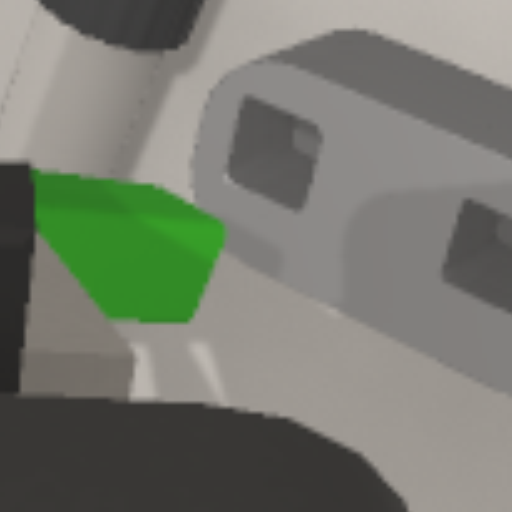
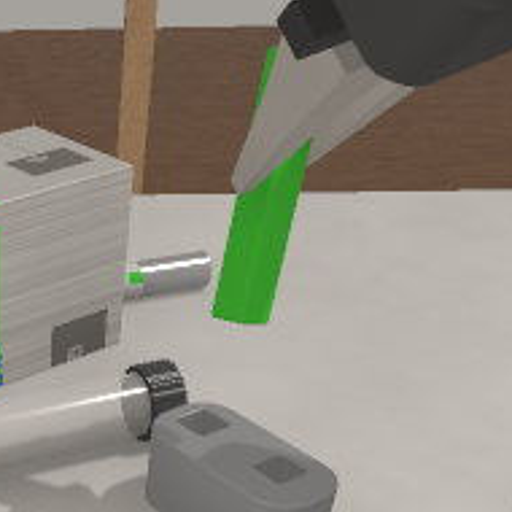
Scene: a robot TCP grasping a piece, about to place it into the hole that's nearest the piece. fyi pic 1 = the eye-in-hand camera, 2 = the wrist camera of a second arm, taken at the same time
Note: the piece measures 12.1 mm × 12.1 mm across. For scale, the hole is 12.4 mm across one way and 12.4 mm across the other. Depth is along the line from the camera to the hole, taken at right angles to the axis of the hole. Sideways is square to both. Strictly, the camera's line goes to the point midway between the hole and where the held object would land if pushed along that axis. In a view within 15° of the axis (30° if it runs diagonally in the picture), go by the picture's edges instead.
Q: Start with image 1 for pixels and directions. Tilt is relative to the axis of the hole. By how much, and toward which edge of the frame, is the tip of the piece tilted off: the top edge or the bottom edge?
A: 19° toward the bottom edge
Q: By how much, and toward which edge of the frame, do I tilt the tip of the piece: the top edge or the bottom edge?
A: 19° toward the top edge
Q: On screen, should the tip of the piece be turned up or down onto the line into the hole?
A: up
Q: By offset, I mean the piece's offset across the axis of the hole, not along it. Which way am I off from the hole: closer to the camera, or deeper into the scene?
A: Closer to the camera.
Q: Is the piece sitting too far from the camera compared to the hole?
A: No
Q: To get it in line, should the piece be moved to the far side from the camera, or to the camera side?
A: To the far side from the camera, 5.6 mm.
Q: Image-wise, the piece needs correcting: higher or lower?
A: Higher
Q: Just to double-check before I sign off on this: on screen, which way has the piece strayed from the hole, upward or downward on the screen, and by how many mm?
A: Downward, 5.4 mm
